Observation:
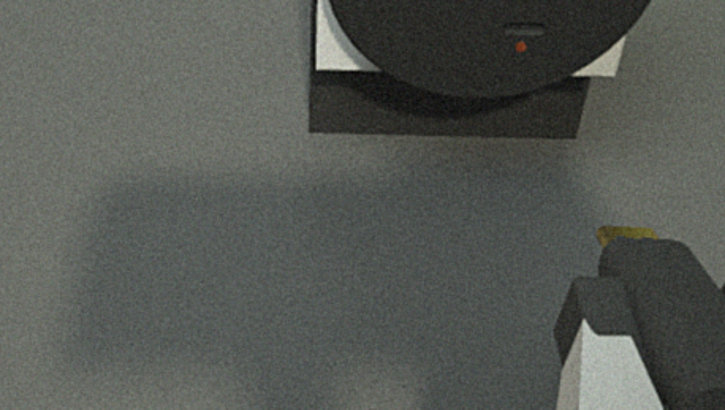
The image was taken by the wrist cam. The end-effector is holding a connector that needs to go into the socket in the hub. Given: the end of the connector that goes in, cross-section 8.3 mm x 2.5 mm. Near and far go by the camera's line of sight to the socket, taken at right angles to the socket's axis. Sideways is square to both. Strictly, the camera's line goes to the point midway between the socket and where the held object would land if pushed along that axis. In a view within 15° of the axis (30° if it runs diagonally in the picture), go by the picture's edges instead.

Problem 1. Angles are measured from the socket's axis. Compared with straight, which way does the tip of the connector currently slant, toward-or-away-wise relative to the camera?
Away from the camera

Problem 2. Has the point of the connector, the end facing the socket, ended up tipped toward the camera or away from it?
Away from it

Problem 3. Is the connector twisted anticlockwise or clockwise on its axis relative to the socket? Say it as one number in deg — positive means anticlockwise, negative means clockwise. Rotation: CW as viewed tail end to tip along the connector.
0

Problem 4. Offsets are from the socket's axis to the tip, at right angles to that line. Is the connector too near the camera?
No

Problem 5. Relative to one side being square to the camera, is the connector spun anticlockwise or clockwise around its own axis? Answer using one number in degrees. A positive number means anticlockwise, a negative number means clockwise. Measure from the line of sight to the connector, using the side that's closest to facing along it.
-35
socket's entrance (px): (524, 28)
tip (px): (625, 233)
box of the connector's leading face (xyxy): [595, 224, 654, 242]
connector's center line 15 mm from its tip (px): (666, 300)
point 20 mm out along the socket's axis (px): (547, 89)
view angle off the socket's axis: 35°
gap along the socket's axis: 53.4 mm
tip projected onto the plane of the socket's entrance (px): (539, 29)
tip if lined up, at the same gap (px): (603, 232)
